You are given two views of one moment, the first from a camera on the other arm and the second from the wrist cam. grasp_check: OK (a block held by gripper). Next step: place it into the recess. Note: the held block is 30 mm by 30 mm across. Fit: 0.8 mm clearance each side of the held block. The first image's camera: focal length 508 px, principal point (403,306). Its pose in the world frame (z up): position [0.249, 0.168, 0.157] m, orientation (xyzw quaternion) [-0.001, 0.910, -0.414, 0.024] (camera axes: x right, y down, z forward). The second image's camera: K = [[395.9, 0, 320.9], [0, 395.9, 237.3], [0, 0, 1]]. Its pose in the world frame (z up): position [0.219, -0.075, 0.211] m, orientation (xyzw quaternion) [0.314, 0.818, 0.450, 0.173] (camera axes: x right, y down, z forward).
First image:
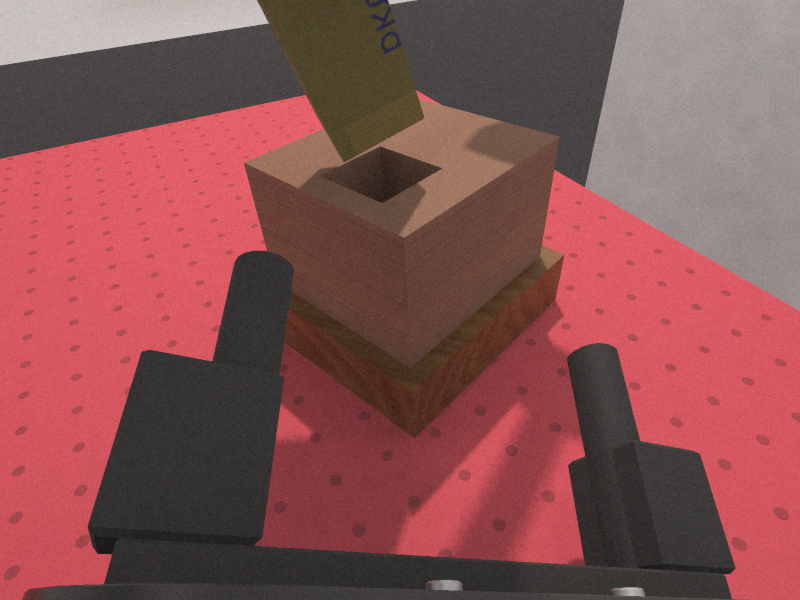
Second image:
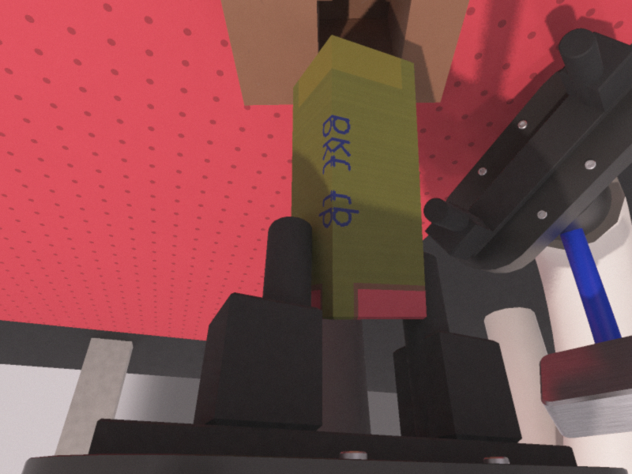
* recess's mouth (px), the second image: (360,44)
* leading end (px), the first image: (368,119)
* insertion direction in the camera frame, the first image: [0.04, 0.75, 0.66]
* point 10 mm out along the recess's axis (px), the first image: (379,145)
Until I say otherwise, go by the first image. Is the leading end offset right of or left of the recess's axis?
left
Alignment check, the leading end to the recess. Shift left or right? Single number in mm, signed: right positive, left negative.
2.8
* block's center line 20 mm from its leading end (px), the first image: (347,67)
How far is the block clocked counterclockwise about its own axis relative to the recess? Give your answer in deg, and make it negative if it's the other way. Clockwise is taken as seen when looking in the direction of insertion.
-27
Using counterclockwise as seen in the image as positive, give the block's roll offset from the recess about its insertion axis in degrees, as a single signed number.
-27
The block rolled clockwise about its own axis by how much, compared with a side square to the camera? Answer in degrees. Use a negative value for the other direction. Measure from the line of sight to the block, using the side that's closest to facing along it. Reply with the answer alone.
-7
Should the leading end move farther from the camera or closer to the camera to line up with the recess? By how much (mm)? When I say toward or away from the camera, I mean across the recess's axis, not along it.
3.7 mm closer
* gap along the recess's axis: 18.0 mm
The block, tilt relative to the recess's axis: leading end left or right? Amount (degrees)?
16° right
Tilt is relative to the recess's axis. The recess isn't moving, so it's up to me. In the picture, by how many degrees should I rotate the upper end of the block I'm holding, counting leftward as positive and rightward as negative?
-16°
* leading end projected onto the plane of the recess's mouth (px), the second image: (348,43)
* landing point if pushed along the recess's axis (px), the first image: (373,168)
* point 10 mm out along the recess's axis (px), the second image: (362,61)
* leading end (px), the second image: (350,74)
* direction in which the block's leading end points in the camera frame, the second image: [0.00, -0.98, 0.19]
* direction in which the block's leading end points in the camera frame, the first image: [0.29, 0.52, 0.80]
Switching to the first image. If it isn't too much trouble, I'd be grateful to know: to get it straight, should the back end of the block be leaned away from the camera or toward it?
Away
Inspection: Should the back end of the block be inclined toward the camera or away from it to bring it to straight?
The back end should be inclined 15° away from the camera.
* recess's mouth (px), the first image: (381,172)
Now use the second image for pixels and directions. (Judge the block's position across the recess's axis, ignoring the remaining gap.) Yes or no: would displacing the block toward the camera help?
No
